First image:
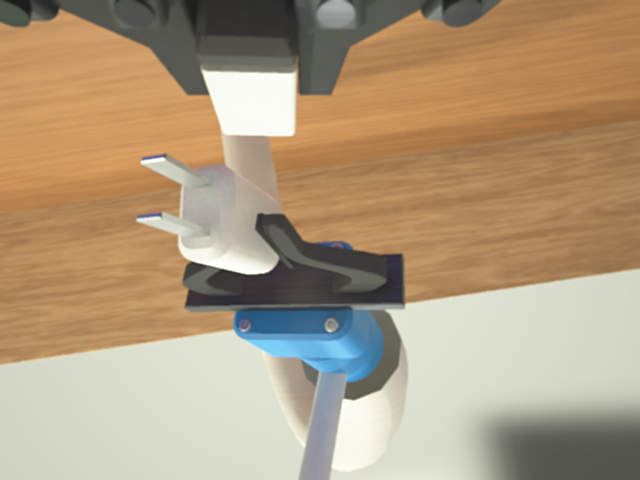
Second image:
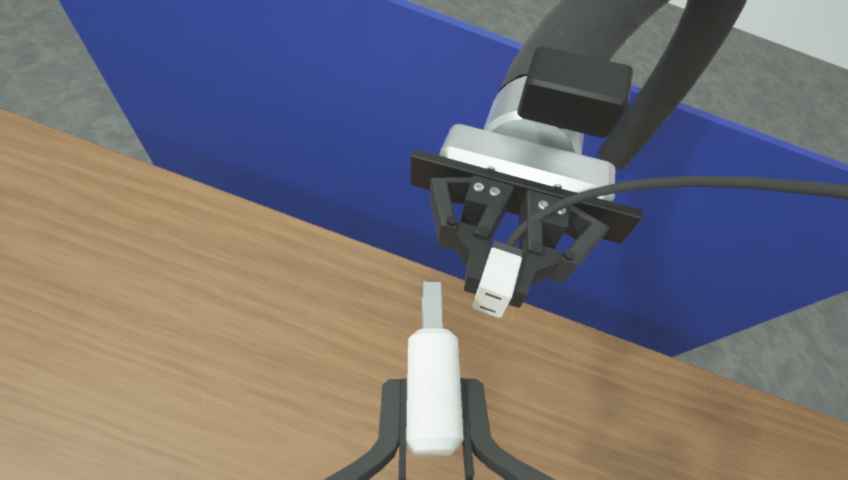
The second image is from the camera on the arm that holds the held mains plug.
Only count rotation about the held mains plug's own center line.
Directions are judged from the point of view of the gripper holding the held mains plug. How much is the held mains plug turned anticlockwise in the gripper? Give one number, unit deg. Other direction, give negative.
0
